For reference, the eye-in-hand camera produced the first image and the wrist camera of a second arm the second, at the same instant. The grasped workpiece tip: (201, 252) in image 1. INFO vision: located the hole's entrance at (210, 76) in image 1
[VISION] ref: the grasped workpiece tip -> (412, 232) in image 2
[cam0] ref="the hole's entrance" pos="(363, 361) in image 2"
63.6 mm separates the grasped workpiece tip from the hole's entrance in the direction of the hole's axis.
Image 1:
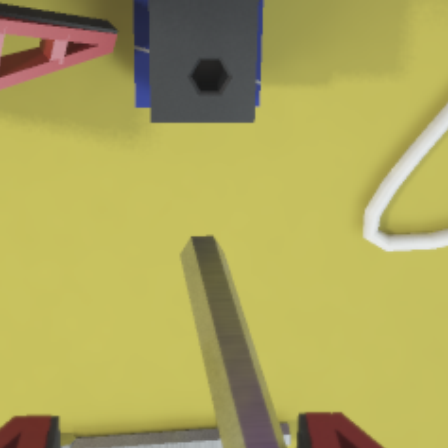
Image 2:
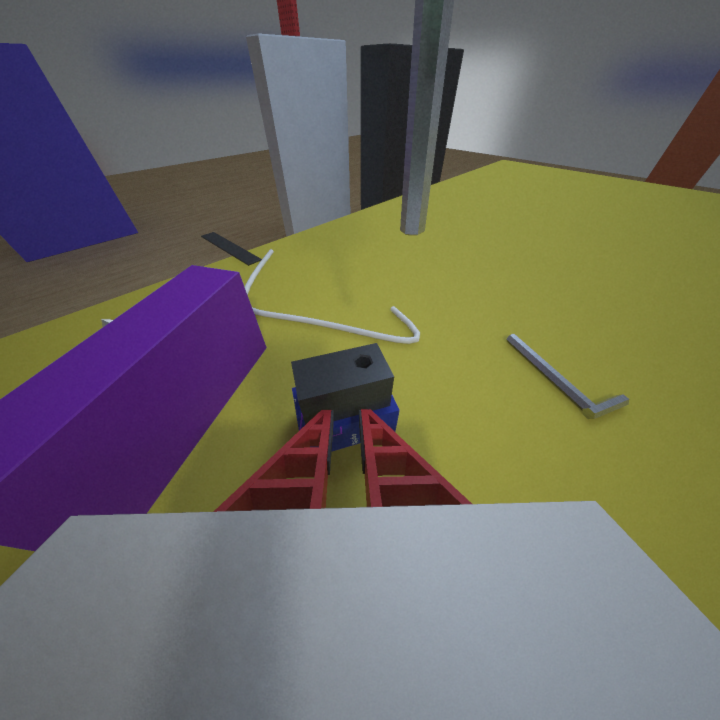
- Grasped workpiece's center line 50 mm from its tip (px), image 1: (243, 407)
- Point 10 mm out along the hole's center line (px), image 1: (212, 88)
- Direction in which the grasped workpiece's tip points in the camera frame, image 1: [-0.14, -0.40, 0.91]
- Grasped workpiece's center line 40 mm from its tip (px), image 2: (429, 48)
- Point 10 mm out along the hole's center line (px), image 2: (363, 347)
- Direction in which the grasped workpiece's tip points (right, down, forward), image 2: [0.03, 0.72, 0.69]
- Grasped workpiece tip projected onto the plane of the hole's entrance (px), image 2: (394, 361)
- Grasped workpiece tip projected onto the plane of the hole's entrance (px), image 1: (189, 138)
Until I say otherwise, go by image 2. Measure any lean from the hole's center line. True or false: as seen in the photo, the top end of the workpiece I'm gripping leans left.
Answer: True
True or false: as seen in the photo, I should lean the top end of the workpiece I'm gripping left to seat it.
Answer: False
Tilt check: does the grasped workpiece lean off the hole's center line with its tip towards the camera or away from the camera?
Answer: Towards
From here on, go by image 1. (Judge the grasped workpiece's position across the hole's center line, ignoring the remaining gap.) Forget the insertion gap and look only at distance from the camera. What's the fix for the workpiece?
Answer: Move it toward the camera.
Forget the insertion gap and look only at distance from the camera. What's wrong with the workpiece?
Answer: Too far from the camera.
